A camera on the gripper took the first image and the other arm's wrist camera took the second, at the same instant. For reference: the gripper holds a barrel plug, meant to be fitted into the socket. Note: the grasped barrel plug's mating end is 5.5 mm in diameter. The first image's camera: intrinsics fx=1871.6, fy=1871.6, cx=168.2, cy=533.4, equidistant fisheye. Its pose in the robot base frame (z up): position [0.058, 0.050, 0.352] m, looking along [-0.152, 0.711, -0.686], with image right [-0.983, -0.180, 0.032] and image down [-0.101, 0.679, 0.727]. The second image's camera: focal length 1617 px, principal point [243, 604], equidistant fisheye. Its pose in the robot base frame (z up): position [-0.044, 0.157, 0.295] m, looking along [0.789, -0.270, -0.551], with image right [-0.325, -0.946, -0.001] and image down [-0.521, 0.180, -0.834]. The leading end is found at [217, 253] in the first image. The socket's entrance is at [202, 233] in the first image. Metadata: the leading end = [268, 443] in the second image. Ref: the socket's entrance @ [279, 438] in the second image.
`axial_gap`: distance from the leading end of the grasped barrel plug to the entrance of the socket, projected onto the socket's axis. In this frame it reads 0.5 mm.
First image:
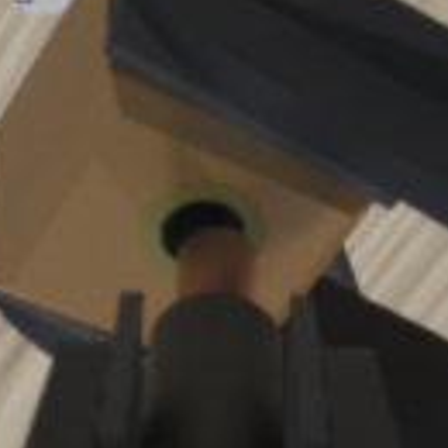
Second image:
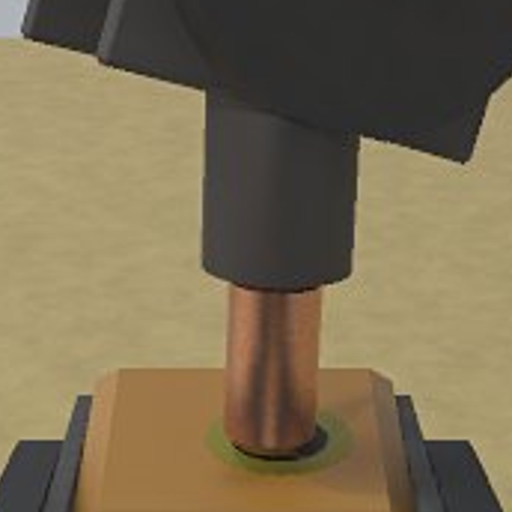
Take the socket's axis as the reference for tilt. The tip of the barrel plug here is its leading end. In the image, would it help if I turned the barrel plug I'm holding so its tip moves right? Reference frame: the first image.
No
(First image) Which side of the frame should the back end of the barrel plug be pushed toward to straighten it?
Right
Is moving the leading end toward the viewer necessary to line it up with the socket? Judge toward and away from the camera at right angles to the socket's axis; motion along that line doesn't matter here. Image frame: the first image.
yes
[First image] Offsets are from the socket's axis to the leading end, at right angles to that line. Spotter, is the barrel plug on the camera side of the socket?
No
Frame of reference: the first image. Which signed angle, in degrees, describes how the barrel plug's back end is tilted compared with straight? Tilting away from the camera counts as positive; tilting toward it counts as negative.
-5°
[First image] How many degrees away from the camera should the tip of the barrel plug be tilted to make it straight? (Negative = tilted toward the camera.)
-5°
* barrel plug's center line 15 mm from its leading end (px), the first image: [214, 384]
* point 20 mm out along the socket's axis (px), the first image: [222, 433]
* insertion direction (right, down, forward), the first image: [-0.05, -0.73, 0.68]
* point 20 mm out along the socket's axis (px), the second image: [282, 122]
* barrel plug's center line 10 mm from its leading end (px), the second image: [275, 283]
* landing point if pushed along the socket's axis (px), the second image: [268, 450]
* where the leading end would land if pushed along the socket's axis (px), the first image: [217, 248]
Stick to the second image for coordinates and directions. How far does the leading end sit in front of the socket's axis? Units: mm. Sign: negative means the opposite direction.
1.6
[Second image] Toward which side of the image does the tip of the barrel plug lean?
Left
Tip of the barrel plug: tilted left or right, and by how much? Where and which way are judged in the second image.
Left by 2°
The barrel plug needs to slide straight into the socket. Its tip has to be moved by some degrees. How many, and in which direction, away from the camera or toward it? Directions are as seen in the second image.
7 degrees, away from the camera.
